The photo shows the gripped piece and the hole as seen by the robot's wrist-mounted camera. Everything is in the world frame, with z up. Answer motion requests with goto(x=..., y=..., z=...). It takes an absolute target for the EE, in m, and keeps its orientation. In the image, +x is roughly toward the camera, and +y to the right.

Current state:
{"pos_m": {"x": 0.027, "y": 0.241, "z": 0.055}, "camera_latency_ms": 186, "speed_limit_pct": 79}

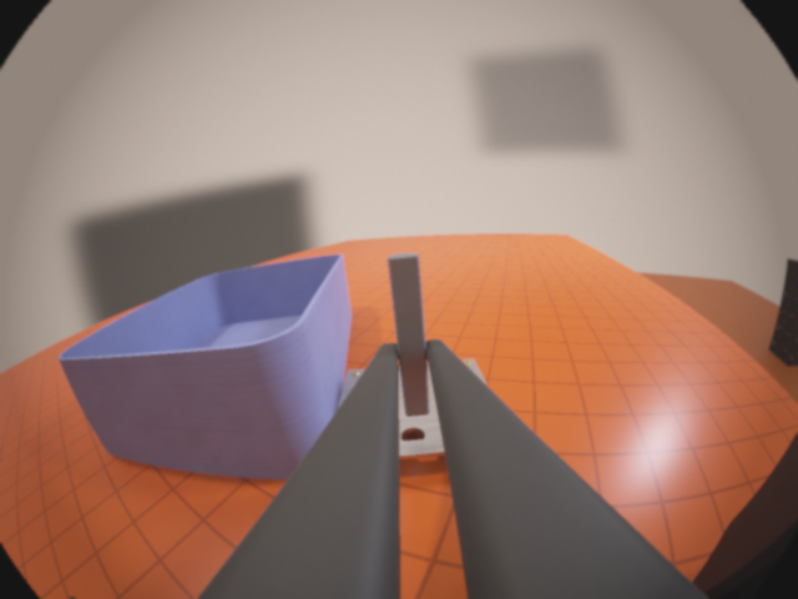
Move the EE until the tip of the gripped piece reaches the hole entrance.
goto(x=0.027, y=0.238, z=0.041)
